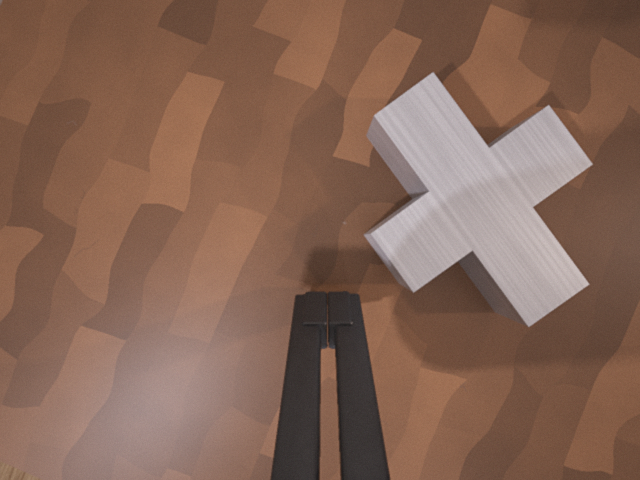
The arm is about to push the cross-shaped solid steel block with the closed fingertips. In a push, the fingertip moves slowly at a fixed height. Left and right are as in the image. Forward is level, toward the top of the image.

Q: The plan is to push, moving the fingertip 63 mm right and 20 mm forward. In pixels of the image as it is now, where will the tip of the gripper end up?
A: (482, 253)

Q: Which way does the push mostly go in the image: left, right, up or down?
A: right

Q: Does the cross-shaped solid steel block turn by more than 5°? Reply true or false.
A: true
